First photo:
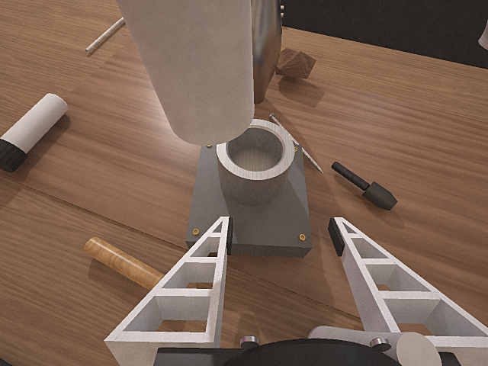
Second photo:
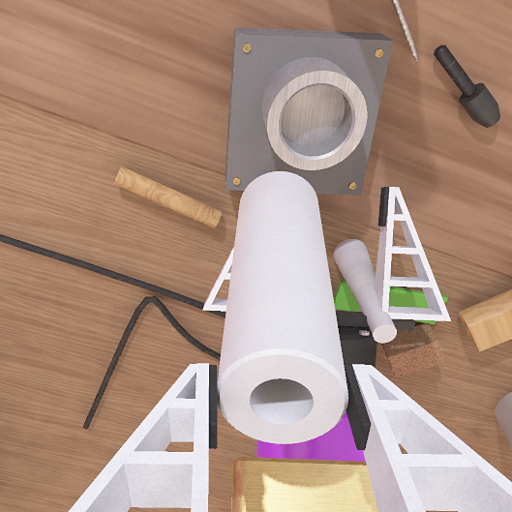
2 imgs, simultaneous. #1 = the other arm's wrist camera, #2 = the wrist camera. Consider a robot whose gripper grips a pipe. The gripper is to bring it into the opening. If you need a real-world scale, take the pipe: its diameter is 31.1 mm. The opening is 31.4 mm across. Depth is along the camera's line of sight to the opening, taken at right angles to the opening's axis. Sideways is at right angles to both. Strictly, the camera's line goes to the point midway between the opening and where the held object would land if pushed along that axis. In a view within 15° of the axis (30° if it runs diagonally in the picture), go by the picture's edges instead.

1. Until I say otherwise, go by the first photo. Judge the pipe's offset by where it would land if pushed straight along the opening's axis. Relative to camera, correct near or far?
Far
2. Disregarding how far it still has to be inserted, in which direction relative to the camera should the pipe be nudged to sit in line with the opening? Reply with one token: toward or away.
away
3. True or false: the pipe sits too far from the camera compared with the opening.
False
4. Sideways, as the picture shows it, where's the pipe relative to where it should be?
Too far left
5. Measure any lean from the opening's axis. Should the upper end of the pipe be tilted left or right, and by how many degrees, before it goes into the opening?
Right, 5 degrees
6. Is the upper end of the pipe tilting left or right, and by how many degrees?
Left, 5 degrees
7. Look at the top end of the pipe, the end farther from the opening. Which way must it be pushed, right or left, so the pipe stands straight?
Right
